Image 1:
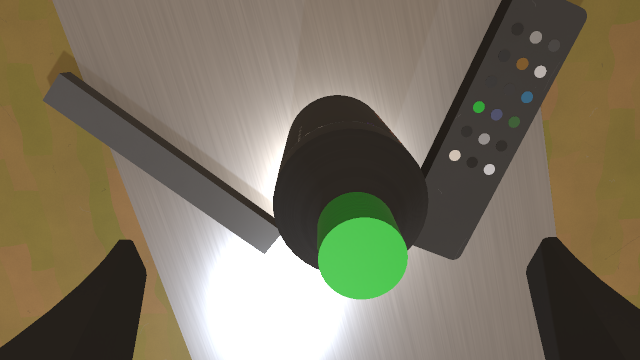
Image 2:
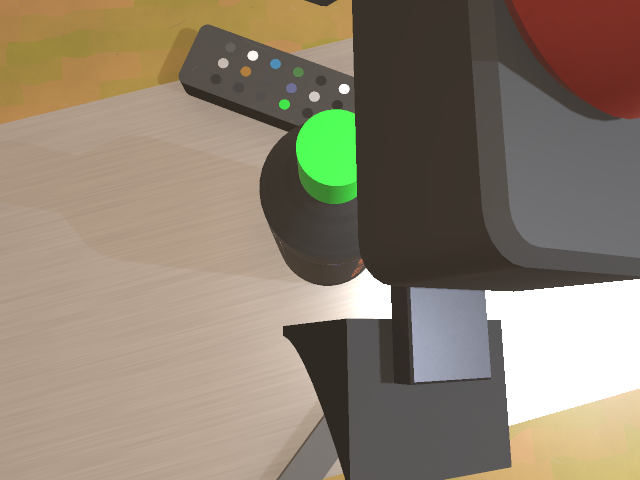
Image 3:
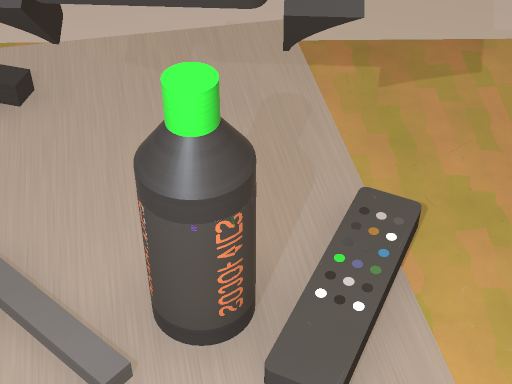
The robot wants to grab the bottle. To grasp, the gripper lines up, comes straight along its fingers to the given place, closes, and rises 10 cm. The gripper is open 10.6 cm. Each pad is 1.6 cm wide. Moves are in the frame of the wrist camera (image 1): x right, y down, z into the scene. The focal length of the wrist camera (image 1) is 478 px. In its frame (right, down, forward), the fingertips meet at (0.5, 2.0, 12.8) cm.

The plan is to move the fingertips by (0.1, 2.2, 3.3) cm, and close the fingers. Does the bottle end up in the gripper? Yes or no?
No
